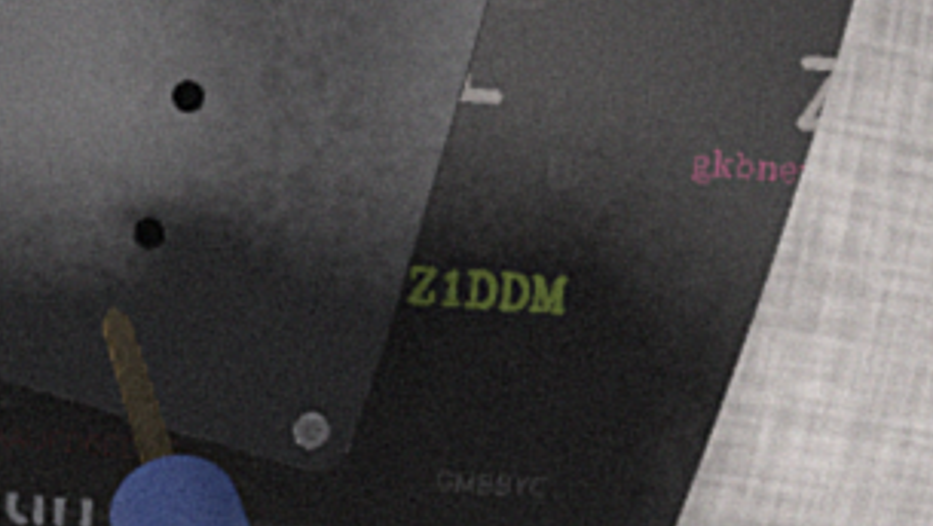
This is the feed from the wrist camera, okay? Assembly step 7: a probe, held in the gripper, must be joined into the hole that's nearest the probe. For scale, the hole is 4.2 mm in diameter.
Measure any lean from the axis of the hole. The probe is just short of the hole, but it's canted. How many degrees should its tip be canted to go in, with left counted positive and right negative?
-12°
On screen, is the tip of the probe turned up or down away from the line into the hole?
up
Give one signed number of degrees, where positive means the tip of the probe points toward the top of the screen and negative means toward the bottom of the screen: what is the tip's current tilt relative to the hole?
10
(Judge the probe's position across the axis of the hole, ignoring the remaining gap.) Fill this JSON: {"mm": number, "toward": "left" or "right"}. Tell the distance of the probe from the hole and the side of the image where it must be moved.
{"mm": 1, "toward": "right"}
